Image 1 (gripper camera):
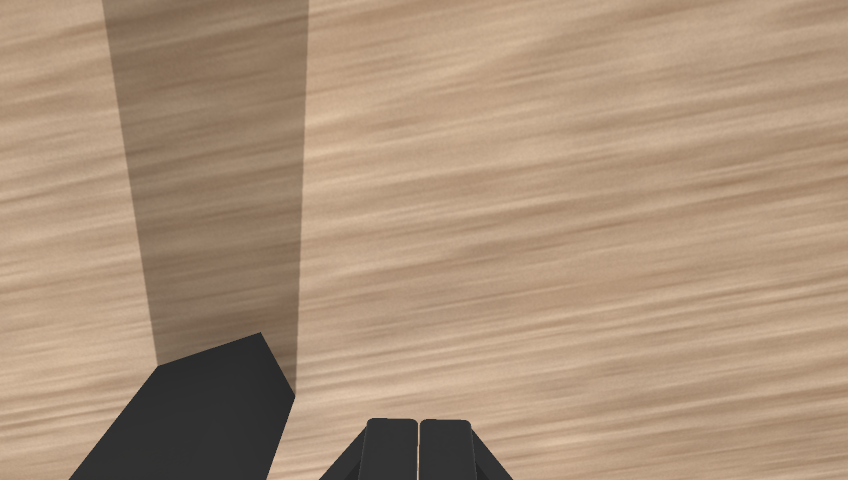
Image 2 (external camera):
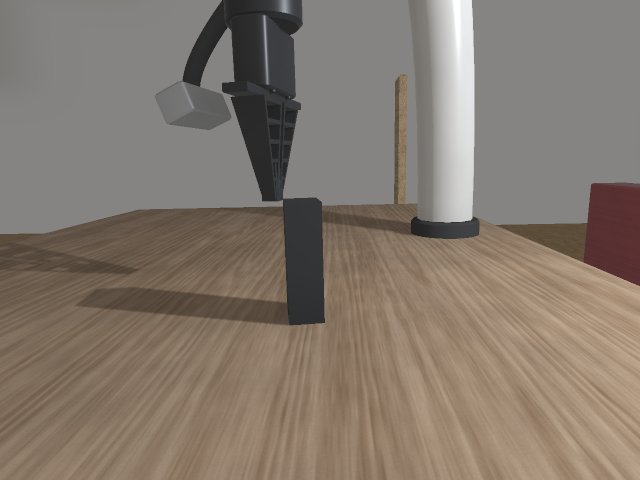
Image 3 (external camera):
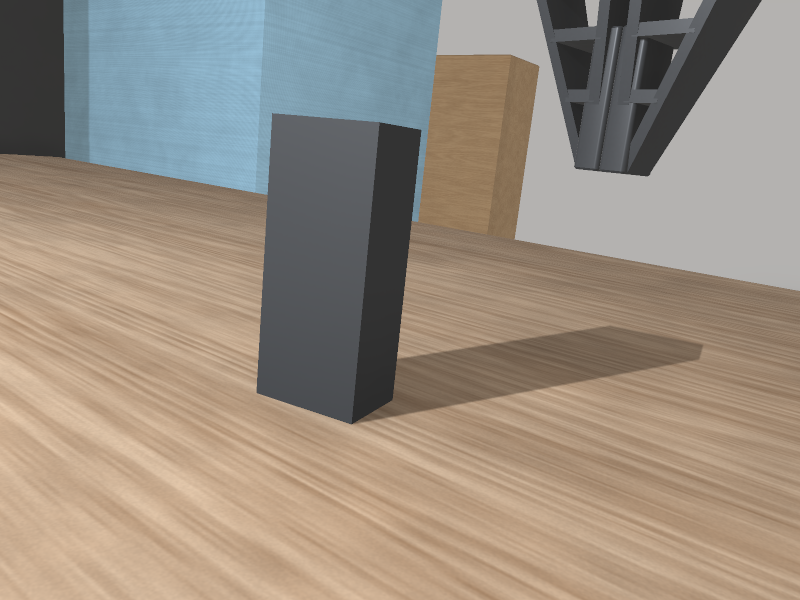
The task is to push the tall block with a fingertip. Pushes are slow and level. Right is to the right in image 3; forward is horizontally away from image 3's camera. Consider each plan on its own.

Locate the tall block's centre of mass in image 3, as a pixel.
(336, 265)

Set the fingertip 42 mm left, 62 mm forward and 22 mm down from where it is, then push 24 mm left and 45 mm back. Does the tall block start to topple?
Yes

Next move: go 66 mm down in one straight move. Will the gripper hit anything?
No.
